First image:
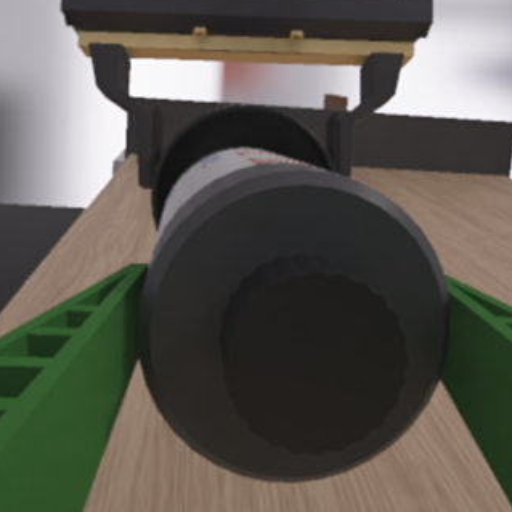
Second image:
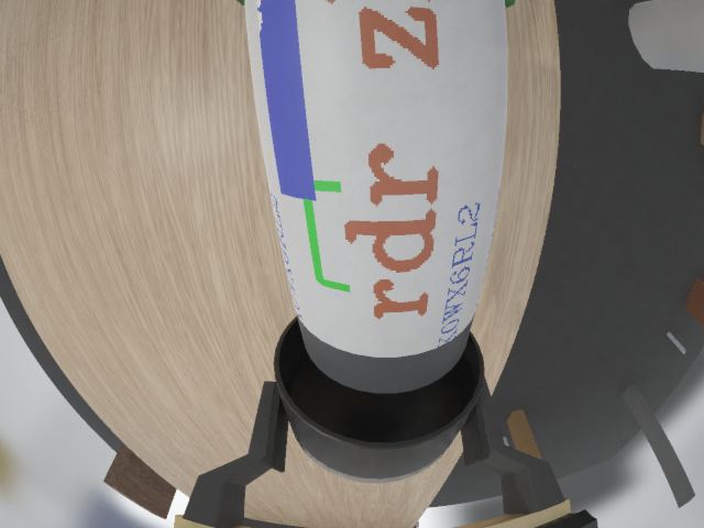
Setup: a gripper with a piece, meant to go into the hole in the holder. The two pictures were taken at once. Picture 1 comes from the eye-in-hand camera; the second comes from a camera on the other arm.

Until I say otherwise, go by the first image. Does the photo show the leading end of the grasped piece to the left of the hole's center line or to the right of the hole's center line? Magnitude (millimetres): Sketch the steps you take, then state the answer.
Leading end at [239, 222], hole at [245, 199]
Gap along the axis ≈ 1.9 mm
Pushed straight in, it lands at [239, 221]
Its miss has a component of 6.1 px to the left
Scale that way ≈ 3.11 px/mm
Offset = 6.1 / 3.11 = 2.0 mm
Final answer: Left, 2.0 mm
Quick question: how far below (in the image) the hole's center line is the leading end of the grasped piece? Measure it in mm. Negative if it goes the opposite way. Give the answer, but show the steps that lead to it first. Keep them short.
Leading end at [239, 222], hole at [245, 199]
Gap along the axis ≈ 1.9 mm
Pushed straight in, it lands at [239, 221]
Its miss has a component of 21.5 px toward the bottom of the picture
Scale that way ≈ 3.06 px/mm
Offset = 21.5 / 3.06 = 7.0 mm
Final answer: 7.0
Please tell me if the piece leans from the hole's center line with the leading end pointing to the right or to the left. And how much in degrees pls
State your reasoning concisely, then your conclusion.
Leading end at [239, 222]
50 mm back along its center line: [257, 255]
If it were straight, that would be at [242, 263]
The difference has a component of 14.6 px to the right
At about 4.18 px/mm, that's 14.6 / 4.18 = 3.5 mm
Its rear end leans asin(3.5 / 50) = 4° that way, so its leading end points to the left
Final answer: Left, 4°
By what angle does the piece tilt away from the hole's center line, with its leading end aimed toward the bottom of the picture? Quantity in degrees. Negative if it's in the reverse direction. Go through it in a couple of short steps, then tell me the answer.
Leading end at [239, 222]
50 mm back along its center line: [257, 255]
If it were straight, that would be at [242, 263]
The difference has a component of 7.8 px toward the top of the picture
At about 4.09 px/mm, that's 7.8 / 4.09 = 1.9 mm
Its rear end leans asin(1.9 / 50) = 2° that way, so its leading end points toward the bottom of the picture
Final answer: 2
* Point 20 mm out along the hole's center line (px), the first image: [247, 210]
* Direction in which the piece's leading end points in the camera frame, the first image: [-0.10, -0.07, 0.99]
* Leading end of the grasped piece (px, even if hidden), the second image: [385, 327]
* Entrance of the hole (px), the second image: [380, 349]
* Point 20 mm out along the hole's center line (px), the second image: [386, 292]
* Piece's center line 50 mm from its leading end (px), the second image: [383, 153]
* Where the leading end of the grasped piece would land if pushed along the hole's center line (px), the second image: [384, 332]
